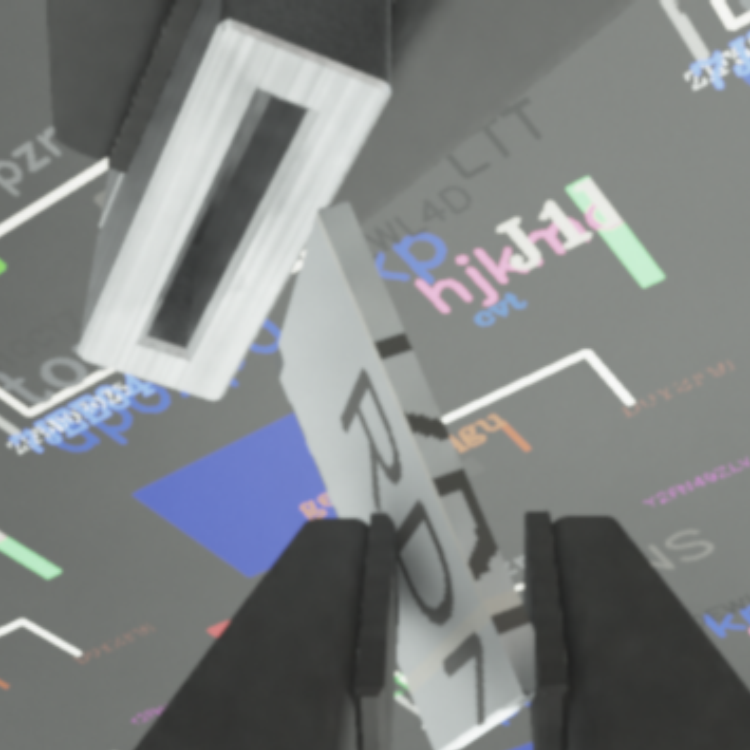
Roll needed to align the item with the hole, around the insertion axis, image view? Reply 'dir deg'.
cw 19
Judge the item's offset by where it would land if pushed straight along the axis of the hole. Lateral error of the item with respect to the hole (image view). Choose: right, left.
Right
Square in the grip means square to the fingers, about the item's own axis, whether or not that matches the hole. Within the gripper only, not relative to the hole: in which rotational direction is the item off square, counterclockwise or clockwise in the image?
Clockwise
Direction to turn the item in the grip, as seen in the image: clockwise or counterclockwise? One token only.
counterclockwise
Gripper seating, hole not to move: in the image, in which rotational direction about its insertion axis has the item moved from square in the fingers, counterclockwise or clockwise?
Clockwise
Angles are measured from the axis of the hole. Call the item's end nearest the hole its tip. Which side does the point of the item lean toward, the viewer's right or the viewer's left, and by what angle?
The viewer's left, 26°
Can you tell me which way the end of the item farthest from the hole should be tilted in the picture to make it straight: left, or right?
Left
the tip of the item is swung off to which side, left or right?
left
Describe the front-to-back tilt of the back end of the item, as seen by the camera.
Leaning away from the camera
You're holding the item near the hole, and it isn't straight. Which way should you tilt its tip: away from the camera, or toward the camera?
away
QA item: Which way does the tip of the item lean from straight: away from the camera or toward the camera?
The tip leans 23° toward the camera.
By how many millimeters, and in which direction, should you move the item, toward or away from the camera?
4.7 mm away from the camera
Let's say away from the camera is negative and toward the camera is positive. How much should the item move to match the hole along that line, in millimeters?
-4.7 mm
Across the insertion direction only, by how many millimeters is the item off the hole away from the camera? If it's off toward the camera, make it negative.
-4.7 mm
